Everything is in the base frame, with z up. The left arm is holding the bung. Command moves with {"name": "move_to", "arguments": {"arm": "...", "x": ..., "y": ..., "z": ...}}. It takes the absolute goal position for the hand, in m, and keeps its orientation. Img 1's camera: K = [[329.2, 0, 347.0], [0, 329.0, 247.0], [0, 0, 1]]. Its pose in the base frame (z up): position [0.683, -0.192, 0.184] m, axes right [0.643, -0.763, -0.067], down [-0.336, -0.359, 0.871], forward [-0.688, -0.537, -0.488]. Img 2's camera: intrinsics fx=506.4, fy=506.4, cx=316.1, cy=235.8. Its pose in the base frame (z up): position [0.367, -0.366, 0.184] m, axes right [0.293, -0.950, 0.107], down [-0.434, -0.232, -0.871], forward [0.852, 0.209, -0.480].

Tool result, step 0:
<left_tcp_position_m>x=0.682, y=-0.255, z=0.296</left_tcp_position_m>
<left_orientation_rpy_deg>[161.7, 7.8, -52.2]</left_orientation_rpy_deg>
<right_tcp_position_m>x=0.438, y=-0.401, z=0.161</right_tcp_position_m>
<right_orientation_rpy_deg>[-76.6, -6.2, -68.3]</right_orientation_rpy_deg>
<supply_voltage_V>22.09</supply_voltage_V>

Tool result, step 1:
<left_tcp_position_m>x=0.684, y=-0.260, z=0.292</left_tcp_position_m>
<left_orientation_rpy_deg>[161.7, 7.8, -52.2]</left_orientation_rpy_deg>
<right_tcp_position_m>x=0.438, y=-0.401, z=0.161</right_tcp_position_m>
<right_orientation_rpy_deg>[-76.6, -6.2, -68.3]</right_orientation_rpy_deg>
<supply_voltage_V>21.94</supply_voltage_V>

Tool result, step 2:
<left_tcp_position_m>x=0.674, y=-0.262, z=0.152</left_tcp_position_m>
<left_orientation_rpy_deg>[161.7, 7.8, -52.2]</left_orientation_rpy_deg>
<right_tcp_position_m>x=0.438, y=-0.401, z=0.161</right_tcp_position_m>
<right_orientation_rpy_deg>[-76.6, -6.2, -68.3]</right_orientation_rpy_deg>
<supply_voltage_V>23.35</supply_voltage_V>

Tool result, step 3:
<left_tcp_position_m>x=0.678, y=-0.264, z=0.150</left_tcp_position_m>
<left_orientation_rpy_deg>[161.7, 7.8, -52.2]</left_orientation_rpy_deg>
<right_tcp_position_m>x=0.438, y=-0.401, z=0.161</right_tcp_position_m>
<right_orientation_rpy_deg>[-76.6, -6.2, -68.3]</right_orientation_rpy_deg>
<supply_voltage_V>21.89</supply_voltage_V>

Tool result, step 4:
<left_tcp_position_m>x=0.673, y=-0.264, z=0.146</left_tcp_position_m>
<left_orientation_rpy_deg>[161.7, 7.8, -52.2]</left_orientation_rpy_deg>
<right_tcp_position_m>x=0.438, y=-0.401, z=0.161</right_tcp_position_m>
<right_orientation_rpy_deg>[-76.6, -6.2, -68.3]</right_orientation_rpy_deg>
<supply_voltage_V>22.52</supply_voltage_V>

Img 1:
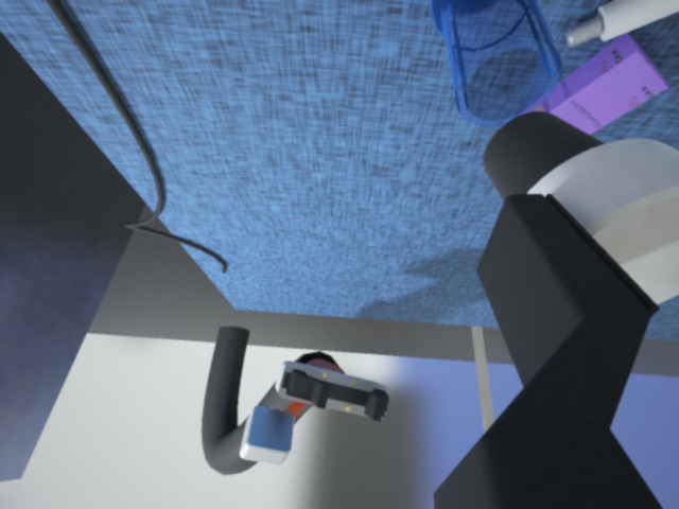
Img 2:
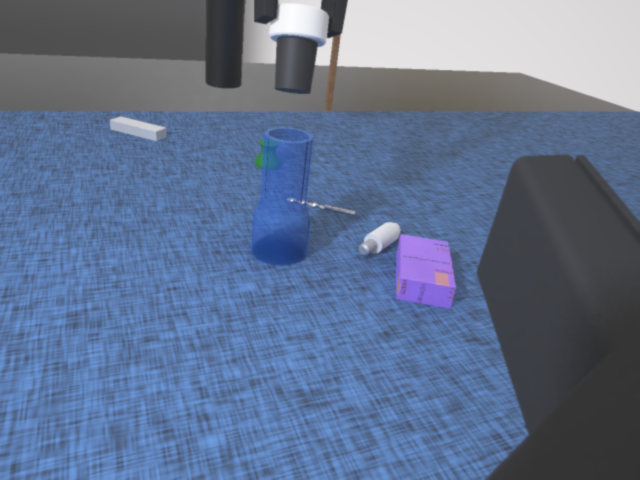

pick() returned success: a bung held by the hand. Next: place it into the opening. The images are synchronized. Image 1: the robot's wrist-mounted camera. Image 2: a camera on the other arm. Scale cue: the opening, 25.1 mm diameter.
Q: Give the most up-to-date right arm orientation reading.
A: [-76.6, -6.2, -68.3]
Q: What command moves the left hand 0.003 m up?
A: {"name": "move_to", "arguments": {"arm": "left", "x": 0.673, "y": -0.264, "z": 0.149}}
